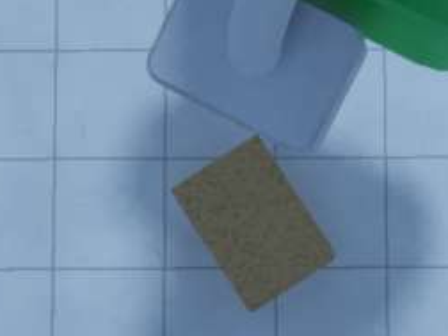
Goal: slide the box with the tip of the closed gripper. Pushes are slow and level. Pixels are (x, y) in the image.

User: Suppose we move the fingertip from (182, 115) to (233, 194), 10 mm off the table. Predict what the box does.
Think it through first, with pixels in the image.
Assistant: In the image, it goes mostly down.
The center of mass is at (254, 226).
The push's line passes through the center of mass.
Pushing down, through the center of mass, slides it with almost no turn.
Answer: It slides along with almost no turn.
